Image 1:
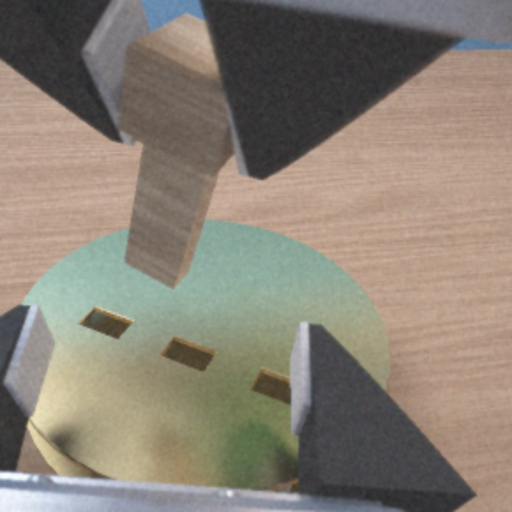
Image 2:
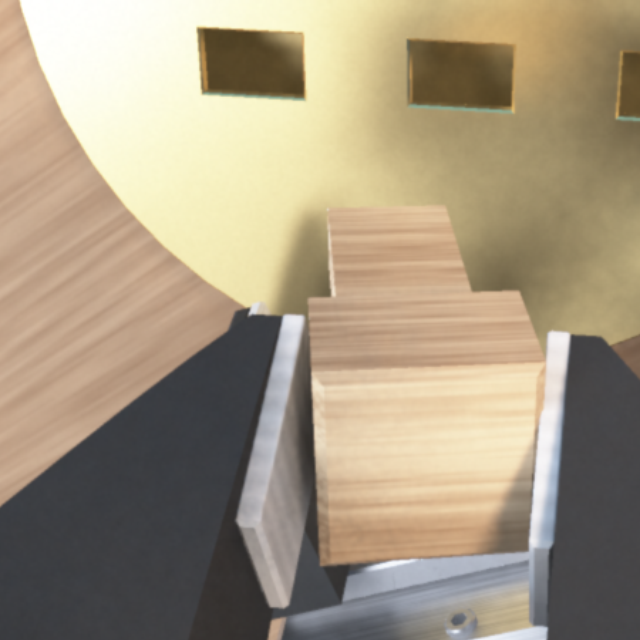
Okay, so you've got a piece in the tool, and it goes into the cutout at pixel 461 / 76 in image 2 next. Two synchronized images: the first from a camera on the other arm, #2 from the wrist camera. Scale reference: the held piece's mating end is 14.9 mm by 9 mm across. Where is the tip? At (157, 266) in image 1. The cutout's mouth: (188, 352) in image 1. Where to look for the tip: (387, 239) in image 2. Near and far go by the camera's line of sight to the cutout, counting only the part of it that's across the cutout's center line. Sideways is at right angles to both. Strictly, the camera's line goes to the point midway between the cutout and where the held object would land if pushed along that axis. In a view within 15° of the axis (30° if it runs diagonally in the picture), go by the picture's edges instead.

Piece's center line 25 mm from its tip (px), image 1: (175, 189)
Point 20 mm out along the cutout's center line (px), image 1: (189, 309)
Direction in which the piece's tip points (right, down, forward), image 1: [-0.25, 0.59, 0.77]
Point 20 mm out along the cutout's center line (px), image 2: (444, 111)
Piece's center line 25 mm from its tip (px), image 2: (403, 324)
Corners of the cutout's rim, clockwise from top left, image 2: (409, 40), (513, 46), (511, 111), (409, 105)
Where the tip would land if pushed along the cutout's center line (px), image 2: (431, 143)
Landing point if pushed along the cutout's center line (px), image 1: (161, 370)
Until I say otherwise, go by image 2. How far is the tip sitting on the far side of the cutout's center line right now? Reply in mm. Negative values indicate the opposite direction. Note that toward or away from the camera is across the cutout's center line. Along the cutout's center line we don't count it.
12
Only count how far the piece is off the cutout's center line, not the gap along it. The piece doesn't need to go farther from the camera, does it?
No, it doesn't.
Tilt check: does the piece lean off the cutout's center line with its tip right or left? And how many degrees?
13° left
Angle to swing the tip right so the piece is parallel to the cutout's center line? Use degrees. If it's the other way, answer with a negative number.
13
